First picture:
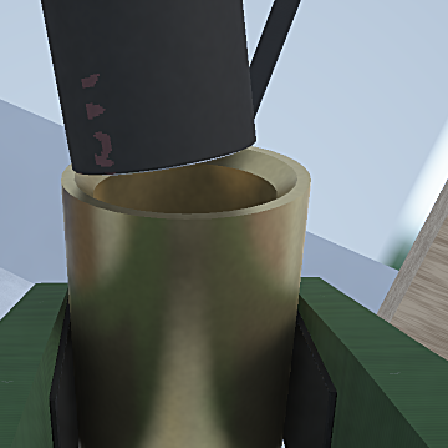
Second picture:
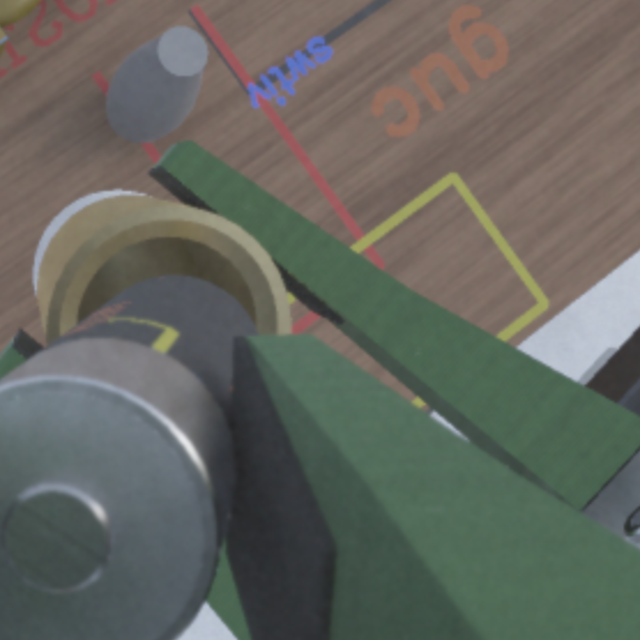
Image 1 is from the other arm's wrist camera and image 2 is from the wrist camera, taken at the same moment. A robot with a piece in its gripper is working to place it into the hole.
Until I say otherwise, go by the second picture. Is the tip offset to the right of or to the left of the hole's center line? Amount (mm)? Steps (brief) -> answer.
Tip at (173, 363), hole at (168, 330)
Gap along the axis ≈ 2.4 mm
Pushed straight in, it lands at (171, 360)
Its miss has a component of 3.2 px to the right
Scale that way ≈ 9.53 px/mm
Offset = 3.2 / 9.53 = 0.3 mm
=> Right, 0.3 mm

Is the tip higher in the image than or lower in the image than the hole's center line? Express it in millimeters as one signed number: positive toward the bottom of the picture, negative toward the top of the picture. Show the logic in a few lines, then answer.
Tip at (173, 363), hole at (168, 330)
Gap along the axis ≈ 2.4 mm
Pushed straight in, it lands at (171, 360)
Its miss has a component of 30.1 px toward the bottom of the picture
Scale that way ≈ 9.47 px/mm
Offset = 30.1 / 9.47 = 3.2 mm
=> +3.2

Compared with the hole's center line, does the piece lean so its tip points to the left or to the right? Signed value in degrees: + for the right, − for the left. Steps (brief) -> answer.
Tip at (173, 363)
50 mm back along its center line: (99, 474)
If it were straight, that would be at (264, 474)
The difference has a component of 162.8 px to the left
At about 14.81 px/mm, that's 162.8 / 14.81 = 11.0 mm
Its back end leans asin(11.0 / 50) = 13° that way, so its tip points to the right
=> +13
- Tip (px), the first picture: (164, 157)
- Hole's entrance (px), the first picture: (184, 173)
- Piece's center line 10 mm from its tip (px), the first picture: (148, 50)
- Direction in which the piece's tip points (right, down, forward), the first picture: [0.16, 0.92, 0.35]
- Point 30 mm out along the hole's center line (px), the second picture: (211, 375)
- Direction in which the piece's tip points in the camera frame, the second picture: [0.22, -0.20, 0.95]
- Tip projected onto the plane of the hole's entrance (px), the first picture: (163, 181)

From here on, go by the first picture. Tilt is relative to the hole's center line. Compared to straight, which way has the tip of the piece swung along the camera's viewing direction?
Toward the camera

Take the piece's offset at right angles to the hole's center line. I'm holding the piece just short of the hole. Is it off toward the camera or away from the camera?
It's off toward the camera.

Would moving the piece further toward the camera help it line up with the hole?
No

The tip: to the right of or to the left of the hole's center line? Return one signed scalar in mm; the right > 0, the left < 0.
-2.1
